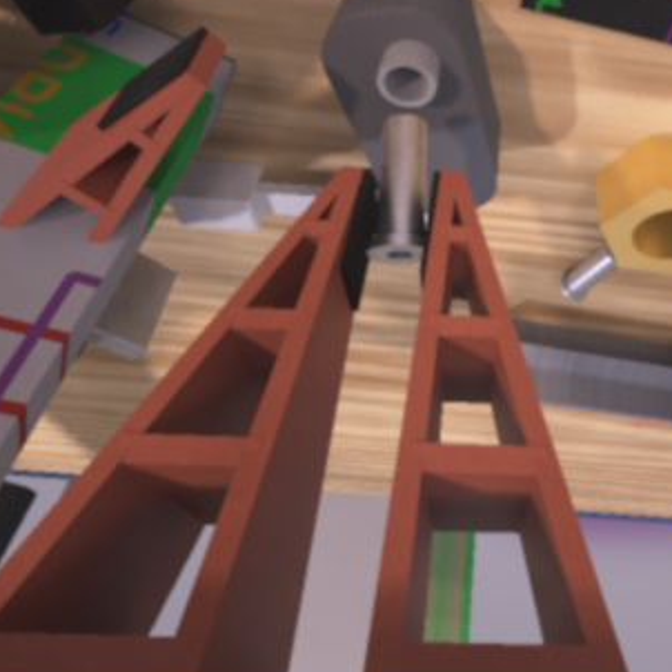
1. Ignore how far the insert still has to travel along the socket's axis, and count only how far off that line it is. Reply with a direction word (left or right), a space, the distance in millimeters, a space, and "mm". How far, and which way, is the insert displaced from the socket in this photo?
right 1.7 mm
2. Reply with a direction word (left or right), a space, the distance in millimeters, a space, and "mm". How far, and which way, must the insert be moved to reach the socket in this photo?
left 1.7 mm
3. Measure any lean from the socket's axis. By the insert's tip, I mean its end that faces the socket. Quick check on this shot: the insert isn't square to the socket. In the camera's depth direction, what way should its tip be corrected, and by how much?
Away from the camera, 16°
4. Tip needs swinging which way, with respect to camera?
Away from the camera.
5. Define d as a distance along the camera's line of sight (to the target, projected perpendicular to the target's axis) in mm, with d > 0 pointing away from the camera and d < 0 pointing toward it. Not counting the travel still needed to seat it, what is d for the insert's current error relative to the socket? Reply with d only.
3.1
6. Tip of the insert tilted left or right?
Left
